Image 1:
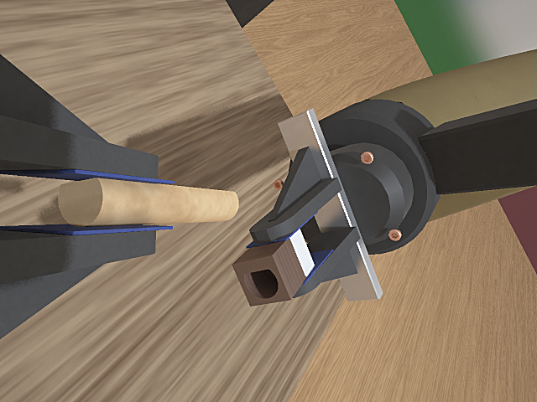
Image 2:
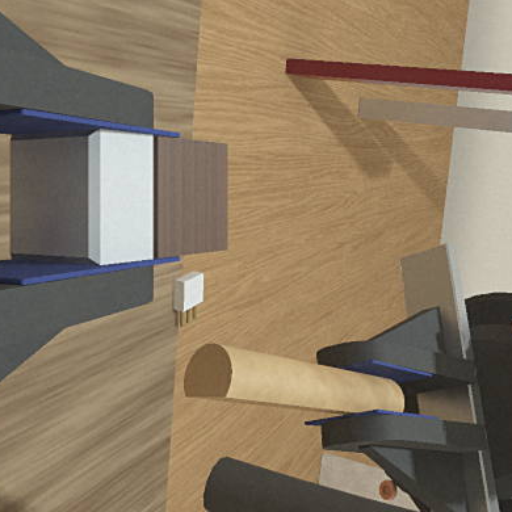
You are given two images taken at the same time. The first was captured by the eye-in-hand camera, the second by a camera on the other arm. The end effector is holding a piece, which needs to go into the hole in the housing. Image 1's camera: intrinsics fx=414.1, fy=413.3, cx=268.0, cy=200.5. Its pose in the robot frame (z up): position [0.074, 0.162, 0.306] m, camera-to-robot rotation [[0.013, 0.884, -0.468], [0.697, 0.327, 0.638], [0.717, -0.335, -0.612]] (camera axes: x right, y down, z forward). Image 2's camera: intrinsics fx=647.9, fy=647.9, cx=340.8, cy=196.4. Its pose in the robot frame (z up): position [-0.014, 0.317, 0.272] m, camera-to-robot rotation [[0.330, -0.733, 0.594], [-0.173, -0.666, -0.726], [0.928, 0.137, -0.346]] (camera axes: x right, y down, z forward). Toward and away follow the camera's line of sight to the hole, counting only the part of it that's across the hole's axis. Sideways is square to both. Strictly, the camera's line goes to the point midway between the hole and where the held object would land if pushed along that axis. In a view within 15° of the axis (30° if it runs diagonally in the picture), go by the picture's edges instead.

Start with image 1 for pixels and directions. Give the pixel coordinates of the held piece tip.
[222, 203]

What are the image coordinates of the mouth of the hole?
[260, 281]

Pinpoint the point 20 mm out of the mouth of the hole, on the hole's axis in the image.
[229, 318]

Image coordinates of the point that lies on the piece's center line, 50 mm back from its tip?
[89, 198]

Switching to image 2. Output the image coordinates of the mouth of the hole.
[186, 196]

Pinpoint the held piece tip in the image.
[207, 377]

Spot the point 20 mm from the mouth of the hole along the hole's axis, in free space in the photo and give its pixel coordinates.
[262, 196]

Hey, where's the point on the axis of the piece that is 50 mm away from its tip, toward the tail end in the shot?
[377, 402]

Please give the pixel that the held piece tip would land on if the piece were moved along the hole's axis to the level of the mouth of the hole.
[192, 382]

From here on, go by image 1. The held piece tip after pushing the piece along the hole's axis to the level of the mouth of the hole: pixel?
[228, 199]

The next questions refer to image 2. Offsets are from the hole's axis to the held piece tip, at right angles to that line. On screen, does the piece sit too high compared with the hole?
No

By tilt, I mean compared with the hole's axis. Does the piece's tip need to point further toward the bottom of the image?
Yes

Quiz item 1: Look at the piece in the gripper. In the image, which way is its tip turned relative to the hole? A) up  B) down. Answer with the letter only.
A

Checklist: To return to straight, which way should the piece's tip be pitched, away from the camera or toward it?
The tip should be pitched 5° toward the camera.

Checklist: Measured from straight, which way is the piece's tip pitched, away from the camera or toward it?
The tip is pitched 5° away from the camera.

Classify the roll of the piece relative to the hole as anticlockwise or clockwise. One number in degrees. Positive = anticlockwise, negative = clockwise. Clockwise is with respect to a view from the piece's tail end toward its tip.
-9

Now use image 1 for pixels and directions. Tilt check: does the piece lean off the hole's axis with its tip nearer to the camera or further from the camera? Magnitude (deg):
Further, 16°

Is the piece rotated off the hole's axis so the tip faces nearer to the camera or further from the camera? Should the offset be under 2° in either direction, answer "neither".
Further
